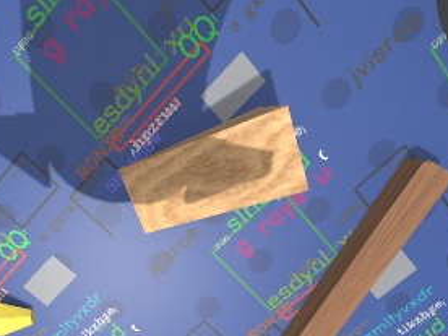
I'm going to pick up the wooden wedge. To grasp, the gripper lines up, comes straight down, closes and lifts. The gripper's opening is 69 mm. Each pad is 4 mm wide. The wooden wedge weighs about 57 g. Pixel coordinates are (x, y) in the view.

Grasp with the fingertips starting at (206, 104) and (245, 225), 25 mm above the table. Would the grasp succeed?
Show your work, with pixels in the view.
Way in: clear.
The fingers overlap it by 9 mm from their tips.
Width at the pads: 41 mm
Once gripped, the pads press on it head-on.
Weight: about 57 g
Center of mass: (224, 167), 2 mm horizontally from the middle of where it's gripped
The pads can hold that.
Answer: Yes
